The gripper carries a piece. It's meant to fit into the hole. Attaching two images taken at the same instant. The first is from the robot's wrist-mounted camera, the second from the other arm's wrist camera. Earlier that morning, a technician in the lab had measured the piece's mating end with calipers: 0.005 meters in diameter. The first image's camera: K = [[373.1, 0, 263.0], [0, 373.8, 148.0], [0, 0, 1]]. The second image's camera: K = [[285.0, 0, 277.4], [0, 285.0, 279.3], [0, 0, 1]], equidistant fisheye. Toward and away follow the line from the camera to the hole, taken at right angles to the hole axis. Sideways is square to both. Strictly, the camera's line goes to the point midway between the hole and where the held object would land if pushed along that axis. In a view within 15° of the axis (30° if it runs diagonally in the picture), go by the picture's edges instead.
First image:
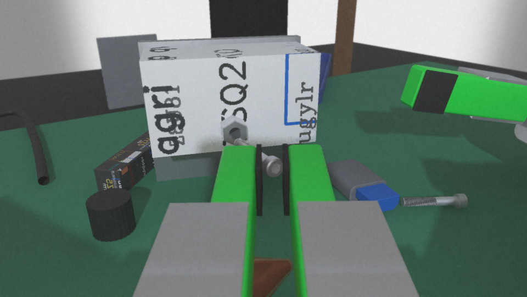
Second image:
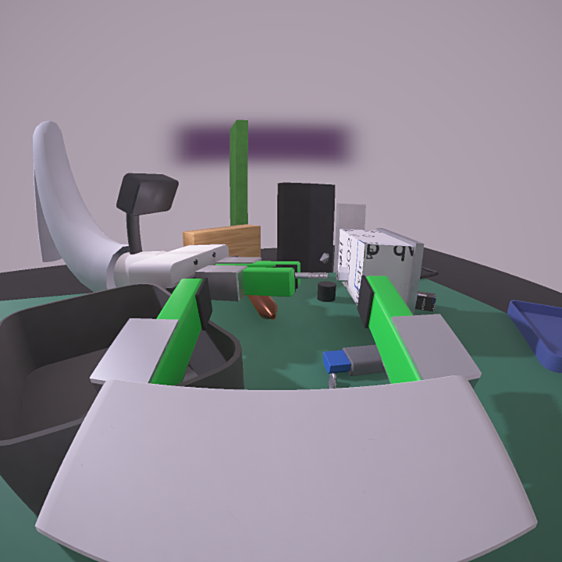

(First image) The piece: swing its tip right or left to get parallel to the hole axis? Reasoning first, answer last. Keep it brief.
Tip at x=238, y=143
30 mm back along its center line: x=271, y=165
If it were straight, that would be at x=252, y=173
The difference has a component of 20.6 px right
At about 2.58 px/mm, that's 20.6 / 2.58 = 8.0 mm
Its rear end leans asin(8.0 / 30) = 15° that way, so its tip points left
Final answer: Right
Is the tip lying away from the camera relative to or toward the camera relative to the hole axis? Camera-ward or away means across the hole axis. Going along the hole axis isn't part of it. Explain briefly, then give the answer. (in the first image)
The first image: tip at x=238, y=143, hole at x=235, y=133
The second image: tip at x=326, y=275, hole at x=337, y=274
Let g be the gap along the axis, d the offset away from the first image's camera, and s the offset to the right in the first image
s ≈ -0.5 mm
In the first image it looks 4.7 mm out along the axis: 0.4 g + 0.92 d = 4.7
In the second image it looks 9.0 mm out along the axis: 0.98 g - 0.02 d - 0.2 s = 9.0
Solving: g = 9.1 mm, d = 1.1 mm
Final answer: Away
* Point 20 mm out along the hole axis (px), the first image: x=243, y=150
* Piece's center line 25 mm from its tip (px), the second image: x=299, y=275
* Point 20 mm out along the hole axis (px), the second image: x=314, y=274
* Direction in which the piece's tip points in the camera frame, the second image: [0.97, 0.00, 0.26]
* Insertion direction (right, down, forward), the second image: [1.00, 0.01, -0.01]
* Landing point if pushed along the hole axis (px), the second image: x=337, y=275
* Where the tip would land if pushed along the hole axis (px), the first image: x=235, y=135
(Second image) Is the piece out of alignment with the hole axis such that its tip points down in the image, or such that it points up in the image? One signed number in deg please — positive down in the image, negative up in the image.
-1
